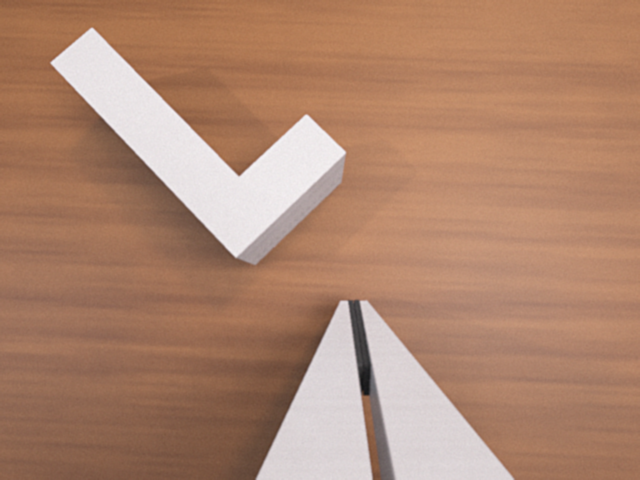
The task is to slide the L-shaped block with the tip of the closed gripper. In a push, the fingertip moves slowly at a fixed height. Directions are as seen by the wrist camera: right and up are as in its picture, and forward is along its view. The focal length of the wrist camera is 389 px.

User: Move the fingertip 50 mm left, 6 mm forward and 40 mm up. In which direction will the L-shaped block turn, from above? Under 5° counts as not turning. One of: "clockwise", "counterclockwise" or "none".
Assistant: clockwise

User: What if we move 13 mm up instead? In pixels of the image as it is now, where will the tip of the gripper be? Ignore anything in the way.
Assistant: (353, 276)

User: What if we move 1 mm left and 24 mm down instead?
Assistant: (351, 381)
